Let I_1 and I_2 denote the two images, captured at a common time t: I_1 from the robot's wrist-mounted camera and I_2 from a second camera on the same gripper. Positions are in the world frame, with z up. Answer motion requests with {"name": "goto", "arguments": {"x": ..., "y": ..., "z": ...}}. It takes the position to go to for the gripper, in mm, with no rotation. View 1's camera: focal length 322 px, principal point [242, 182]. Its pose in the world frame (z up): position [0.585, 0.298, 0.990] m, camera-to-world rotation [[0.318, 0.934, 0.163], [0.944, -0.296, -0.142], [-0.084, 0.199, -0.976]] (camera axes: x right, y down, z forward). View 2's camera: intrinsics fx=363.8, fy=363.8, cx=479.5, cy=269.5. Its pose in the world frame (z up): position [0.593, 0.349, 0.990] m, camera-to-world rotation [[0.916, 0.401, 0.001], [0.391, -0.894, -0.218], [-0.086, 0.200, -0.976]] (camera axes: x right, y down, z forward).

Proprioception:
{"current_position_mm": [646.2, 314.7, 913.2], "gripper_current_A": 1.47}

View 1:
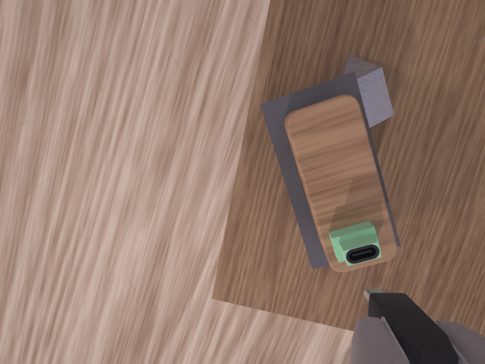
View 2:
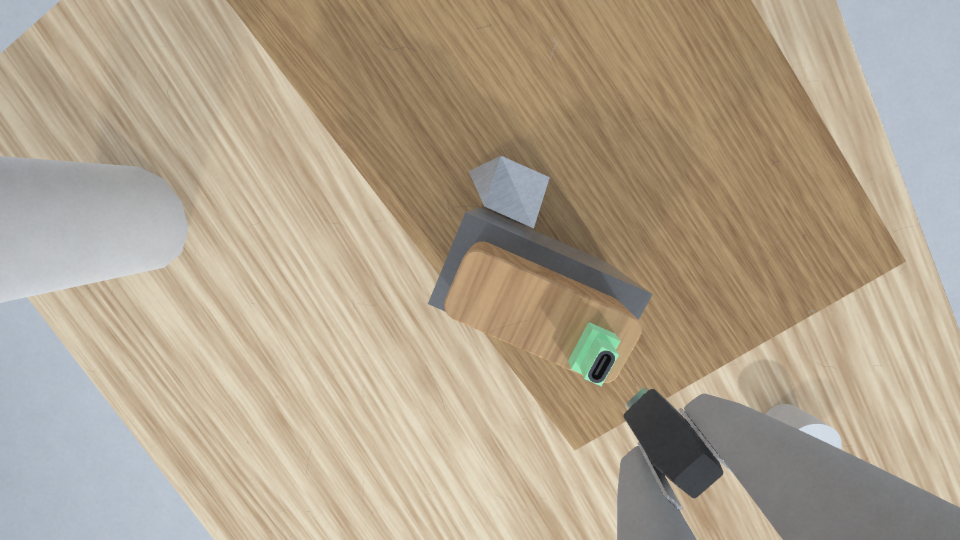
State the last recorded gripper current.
1.47 A
